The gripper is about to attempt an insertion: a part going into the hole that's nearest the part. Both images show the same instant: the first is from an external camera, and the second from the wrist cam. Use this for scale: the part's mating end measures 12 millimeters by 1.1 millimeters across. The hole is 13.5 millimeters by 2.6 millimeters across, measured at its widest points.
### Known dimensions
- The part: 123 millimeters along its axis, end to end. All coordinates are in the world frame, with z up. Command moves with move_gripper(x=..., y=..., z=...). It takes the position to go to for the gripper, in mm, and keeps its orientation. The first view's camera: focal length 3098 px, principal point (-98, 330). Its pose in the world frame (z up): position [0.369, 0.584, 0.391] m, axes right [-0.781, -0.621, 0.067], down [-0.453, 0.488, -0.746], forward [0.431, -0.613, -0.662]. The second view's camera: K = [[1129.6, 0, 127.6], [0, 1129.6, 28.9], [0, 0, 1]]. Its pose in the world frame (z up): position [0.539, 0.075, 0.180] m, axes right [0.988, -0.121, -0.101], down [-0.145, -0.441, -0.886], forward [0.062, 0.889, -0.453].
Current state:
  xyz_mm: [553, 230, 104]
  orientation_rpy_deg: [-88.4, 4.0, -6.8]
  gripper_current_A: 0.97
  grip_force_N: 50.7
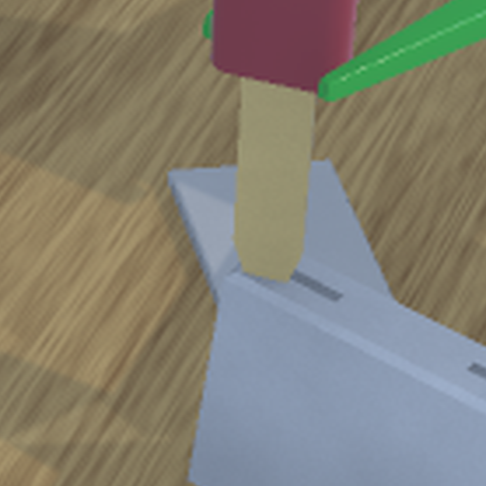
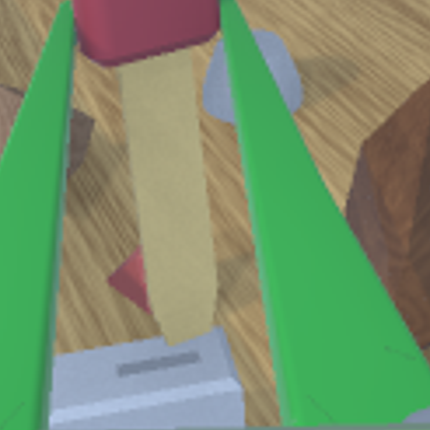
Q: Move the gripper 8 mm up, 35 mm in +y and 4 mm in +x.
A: move_gripper(x=557, y=265, z=112)
